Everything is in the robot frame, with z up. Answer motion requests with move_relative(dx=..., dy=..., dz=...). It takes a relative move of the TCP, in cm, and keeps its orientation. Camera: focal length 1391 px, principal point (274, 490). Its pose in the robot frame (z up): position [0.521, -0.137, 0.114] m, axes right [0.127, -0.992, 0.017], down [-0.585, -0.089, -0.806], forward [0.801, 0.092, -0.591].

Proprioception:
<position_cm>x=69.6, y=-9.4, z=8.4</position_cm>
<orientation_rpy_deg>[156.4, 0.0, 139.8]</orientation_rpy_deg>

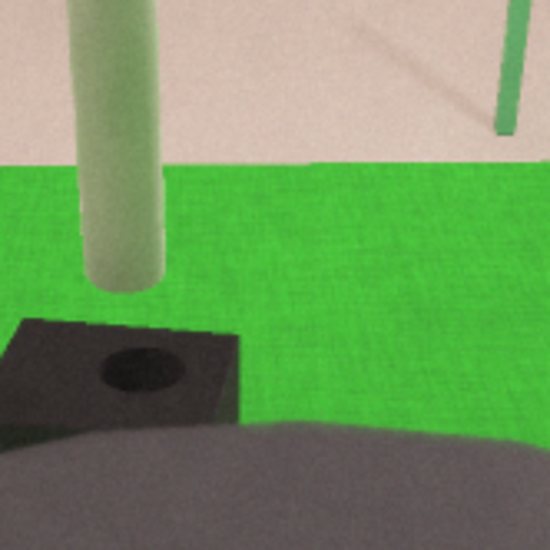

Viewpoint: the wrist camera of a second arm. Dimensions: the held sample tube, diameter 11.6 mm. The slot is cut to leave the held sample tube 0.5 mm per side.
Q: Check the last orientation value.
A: [156.4, 0.0, 139.8]

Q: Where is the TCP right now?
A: x=69.6, y=-9.4, z=8.4
